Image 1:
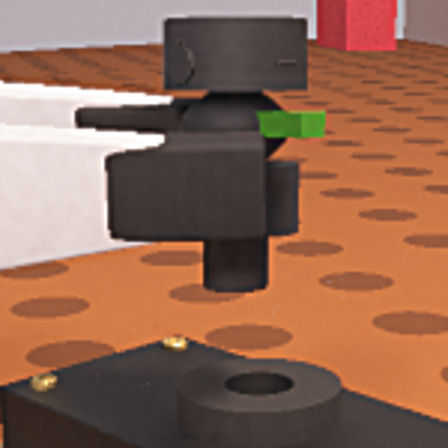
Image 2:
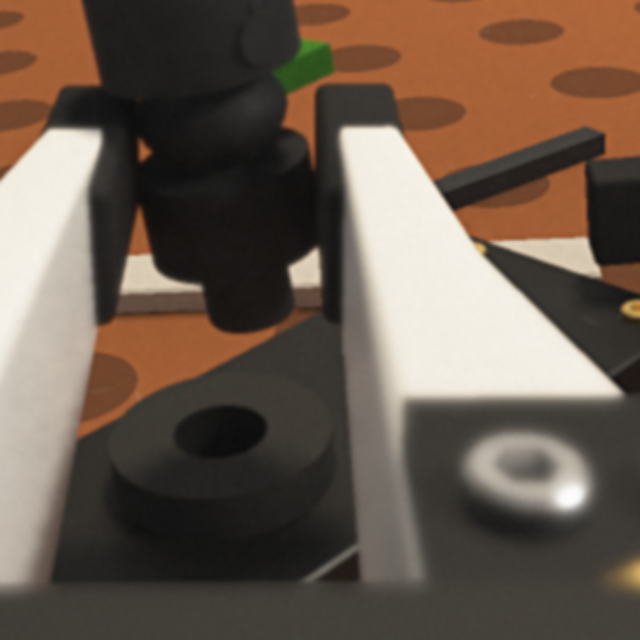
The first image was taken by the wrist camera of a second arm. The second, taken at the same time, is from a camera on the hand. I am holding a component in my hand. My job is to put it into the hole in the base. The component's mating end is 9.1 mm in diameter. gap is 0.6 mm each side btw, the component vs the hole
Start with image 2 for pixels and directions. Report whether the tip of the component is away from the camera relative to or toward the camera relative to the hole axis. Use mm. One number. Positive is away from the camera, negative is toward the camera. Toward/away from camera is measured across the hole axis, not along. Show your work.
Image 2: bottom at (252, 312), hole at (220, 431)
Image 1: bottom at (235, 287), hole at (259, 383)
Let g be the gap along the axis, d the offset away from image 2's camera, and s the offset to the right in image 2
s ≈ 4.7 mm
In image 2 it looks 11.3 mm out along the axis: 0.84 g + 0.54 d - 0.01 s = 11.3
In image 1 it looks -3.1 mm across the axis (right is positive): 0.99 d + 0.11 s = -3.1
Solving: g = 15.9 mm, d = -3.7 mm
So: -3.7

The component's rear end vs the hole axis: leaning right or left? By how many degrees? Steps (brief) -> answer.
Bottom at (252, 312)
30 mm back along its center line: (195, 35)
If it were straight, that would be at (223, 32)
The difference has a component of 27.6 px left
At about 10.6 px/mm, that's 27.6 / 10.6 = 2.6 mm
Its rear end leans asin(2.6 / 30) = 5° that way, so its bottom points right
So: left, 5°
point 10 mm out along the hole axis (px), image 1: (258, 317)
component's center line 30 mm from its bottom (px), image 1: (235, 70)
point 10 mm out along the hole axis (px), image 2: (210, 350)
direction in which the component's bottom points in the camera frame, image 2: [0.17, 0.92, 0.35]
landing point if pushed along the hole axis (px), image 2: (266, 444)
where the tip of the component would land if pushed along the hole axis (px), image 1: (237, 395)

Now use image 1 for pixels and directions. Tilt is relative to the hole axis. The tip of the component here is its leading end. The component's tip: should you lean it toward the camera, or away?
away

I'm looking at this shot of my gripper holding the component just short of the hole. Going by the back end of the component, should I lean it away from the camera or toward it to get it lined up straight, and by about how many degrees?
Toward the camera, 5°
